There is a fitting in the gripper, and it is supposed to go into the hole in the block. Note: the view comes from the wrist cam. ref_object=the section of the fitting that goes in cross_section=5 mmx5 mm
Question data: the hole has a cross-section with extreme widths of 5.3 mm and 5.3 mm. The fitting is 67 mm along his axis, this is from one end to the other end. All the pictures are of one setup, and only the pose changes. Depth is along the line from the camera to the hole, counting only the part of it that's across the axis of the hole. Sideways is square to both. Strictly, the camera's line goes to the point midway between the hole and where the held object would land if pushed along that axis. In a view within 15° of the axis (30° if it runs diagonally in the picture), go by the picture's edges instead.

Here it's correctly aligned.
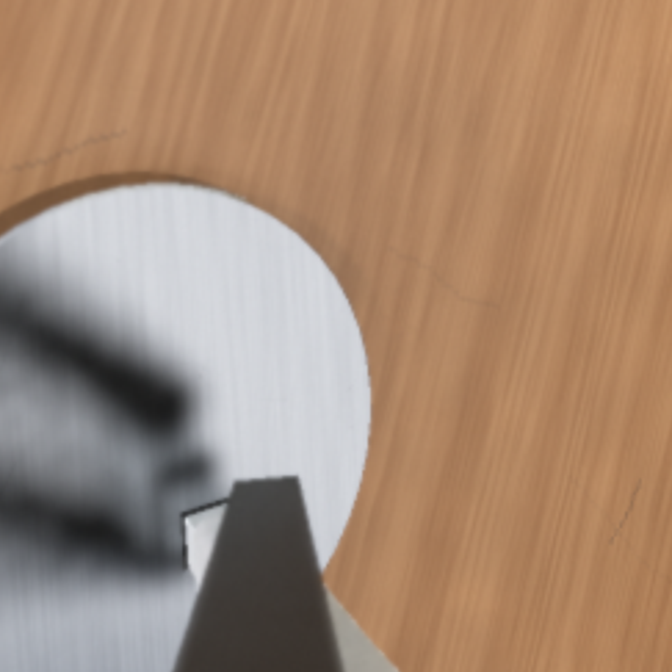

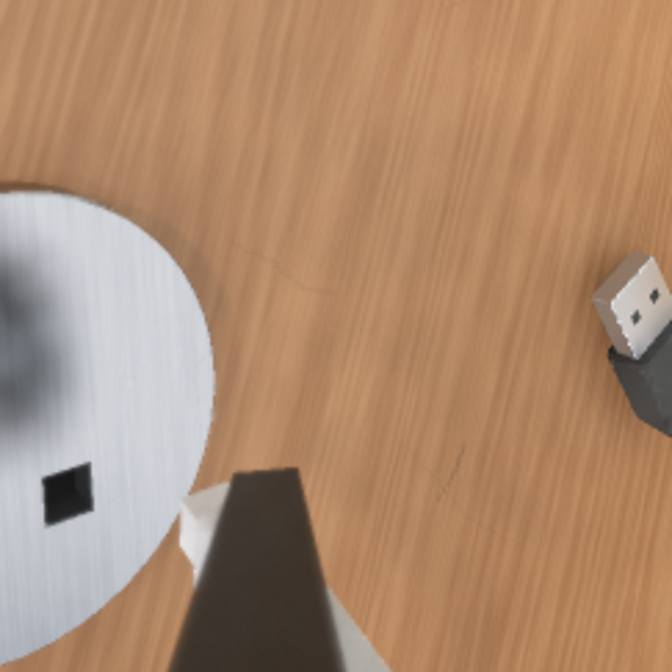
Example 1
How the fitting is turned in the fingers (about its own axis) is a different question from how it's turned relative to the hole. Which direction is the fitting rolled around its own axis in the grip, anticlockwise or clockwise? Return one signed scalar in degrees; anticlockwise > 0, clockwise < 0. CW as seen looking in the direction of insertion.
0.0
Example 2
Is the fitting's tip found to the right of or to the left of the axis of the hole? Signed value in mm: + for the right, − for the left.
+8.4
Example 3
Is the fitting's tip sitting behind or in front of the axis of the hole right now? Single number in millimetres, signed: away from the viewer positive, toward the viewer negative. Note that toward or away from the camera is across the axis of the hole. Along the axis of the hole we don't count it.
-1.6
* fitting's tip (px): (202, 511)
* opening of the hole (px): (68, 494)

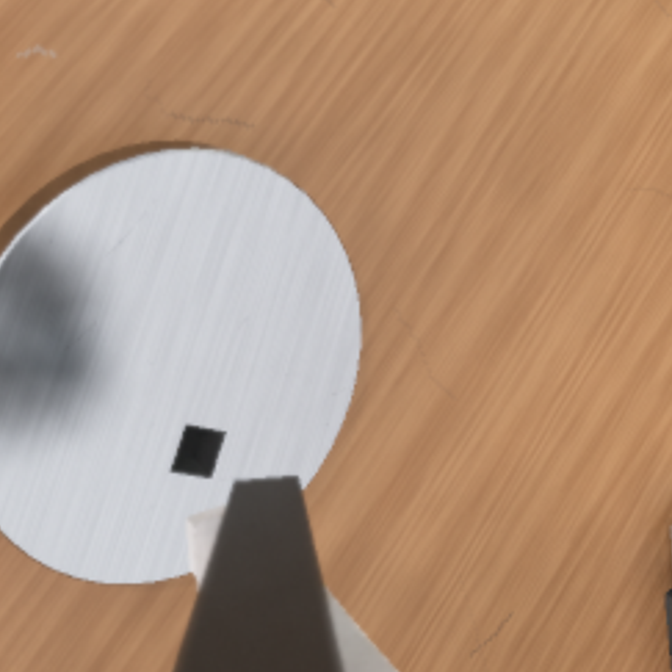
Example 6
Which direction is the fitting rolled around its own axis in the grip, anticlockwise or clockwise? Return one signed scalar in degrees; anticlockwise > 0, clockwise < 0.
0.0
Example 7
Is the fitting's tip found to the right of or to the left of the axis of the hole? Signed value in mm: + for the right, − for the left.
-4.3
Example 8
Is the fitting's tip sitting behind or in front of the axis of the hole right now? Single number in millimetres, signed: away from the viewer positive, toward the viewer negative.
-7.1
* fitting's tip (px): (210, 533)
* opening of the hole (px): (198, 451)

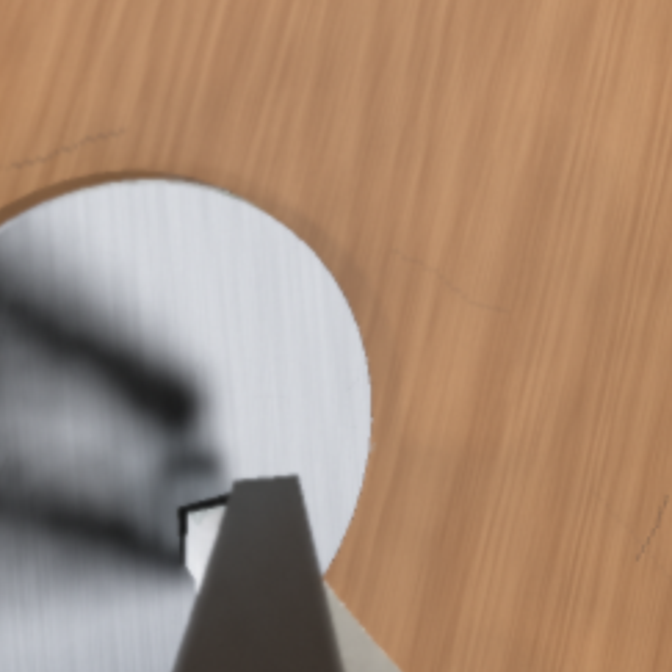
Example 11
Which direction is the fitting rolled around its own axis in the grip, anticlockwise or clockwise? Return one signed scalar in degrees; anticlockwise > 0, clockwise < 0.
-6.3
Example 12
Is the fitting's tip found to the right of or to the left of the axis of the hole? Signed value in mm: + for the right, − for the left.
0.0
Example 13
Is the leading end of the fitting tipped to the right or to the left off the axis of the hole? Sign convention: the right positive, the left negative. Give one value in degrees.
-2.3
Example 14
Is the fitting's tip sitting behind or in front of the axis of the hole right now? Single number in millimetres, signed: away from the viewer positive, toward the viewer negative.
0.0
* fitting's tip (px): (210, 533)
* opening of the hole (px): (207, 528)

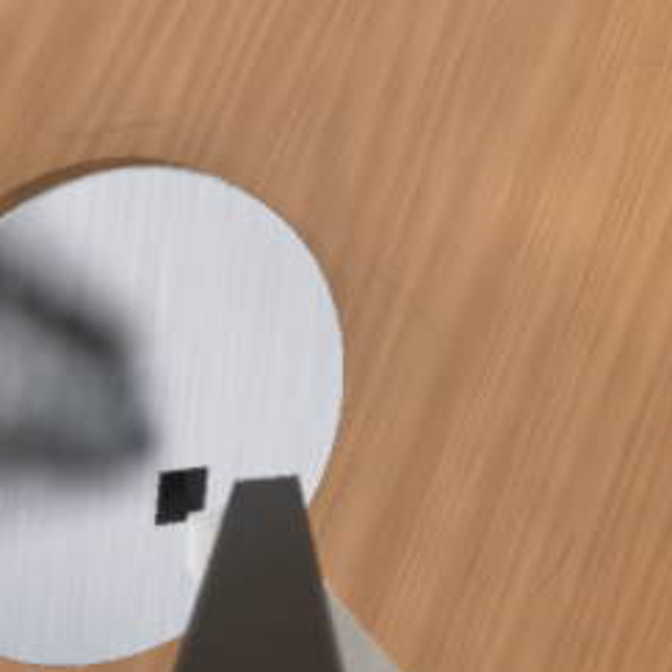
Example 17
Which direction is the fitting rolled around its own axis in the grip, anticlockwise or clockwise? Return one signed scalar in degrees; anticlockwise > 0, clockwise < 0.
-5.2
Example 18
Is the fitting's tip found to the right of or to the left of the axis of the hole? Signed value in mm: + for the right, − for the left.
-0.1
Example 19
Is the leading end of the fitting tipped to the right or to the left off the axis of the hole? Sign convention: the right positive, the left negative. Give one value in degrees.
0.0
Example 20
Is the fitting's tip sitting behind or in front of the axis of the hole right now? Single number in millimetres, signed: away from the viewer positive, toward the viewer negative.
-1.8
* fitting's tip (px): (210, 533)
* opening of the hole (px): (182, 495)

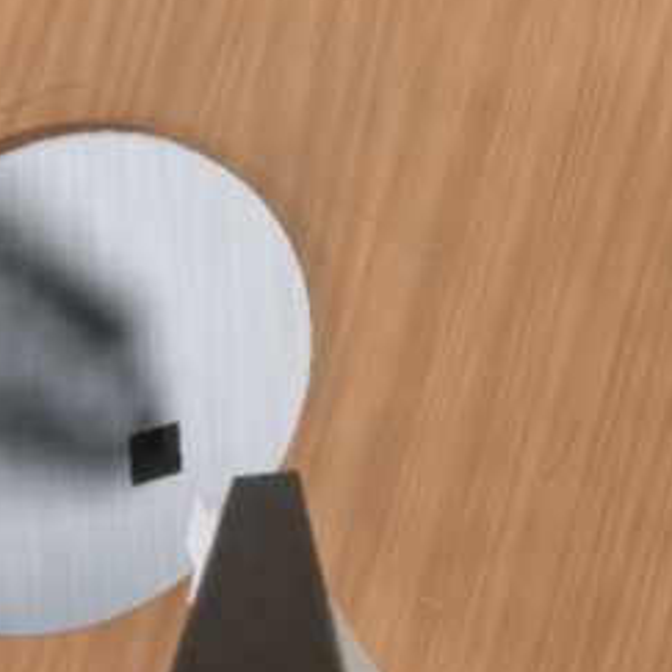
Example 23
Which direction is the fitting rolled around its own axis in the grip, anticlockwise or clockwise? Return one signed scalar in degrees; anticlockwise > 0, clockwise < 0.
-14.7
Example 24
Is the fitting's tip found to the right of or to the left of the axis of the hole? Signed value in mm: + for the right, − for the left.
+0.9
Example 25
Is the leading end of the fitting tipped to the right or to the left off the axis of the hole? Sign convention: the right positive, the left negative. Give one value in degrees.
+3.4
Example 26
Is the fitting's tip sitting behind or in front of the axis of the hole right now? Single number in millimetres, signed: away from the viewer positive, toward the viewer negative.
+3.1
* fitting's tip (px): (213, 517)
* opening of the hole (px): (155, 453)

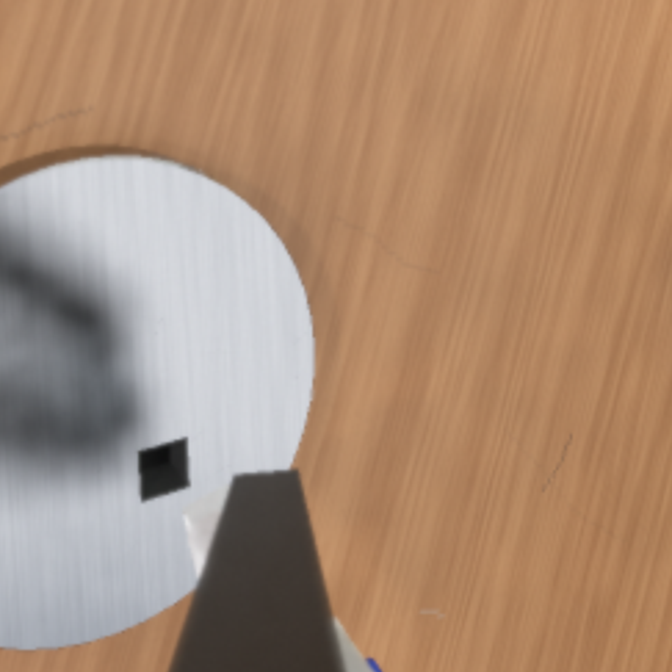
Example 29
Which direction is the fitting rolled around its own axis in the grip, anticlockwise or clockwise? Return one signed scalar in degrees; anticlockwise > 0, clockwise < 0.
+12.4
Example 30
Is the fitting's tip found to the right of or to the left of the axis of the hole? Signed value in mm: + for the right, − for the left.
+0.7
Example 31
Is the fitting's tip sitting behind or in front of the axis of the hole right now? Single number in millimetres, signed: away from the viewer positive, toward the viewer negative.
-0.9
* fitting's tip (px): (209, 516)
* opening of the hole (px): (164, 469)

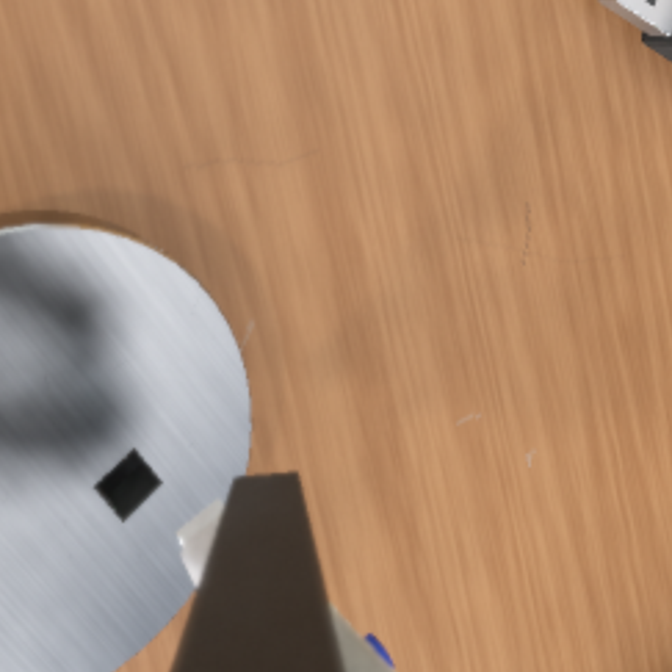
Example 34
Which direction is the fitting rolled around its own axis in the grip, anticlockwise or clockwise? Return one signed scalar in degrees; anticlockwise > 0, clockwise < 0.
+21.7
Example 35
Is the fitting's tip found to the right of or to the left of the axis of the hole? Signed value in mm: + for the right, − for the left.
+3.2
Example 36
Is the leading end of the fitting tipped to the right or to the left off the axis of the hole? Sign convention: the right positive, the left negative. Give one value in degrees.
-1.7
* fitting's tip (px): (206, 534)
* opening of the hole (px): (128, 484)
